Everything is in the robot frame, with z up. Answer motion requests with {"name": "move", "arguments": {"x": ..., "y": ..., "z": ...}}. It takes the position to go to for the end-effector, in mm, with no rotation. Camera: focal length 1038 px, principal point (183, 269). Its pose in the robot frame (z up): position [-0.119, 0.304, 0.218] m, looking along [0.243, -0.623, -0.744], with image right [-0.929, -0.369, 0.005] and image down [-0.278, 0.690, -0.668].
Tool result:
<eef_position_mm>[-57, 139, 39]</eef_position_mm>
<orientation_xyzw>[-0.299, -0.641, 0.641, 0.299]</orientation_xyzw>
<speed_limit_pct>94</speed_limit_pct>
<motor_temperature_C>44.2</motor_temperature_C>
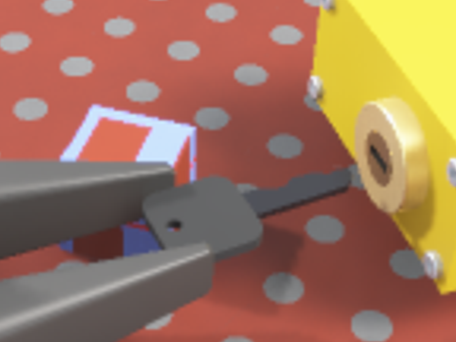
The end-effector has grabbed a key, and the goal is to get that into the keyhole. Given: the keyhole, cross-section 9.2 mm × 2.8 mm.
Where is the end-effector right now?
[-57, 139, 39]
